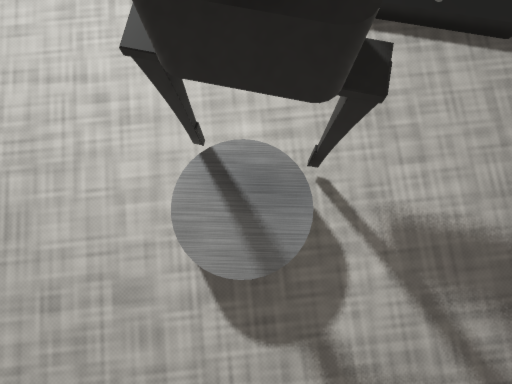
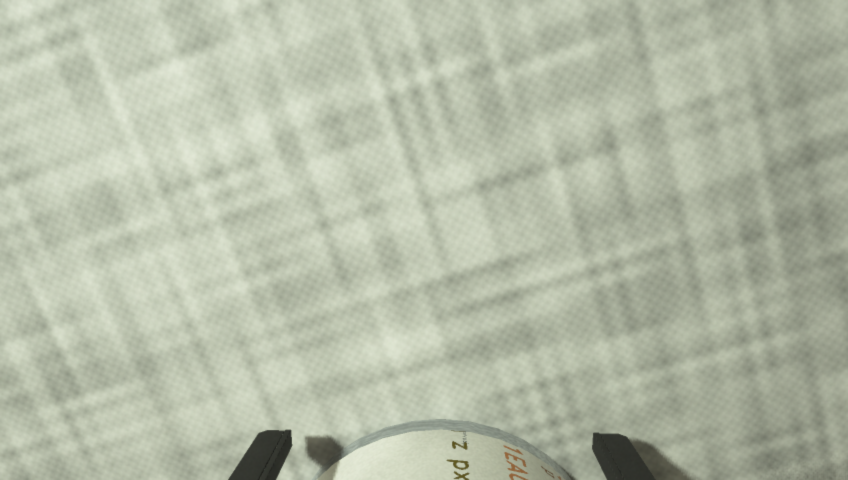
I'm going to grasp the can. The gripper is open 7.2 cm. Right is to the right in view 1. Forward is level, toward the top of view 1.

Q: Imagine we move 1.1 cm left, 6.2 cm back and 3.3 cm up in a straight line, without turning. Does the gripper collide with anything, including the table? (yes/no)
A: yes
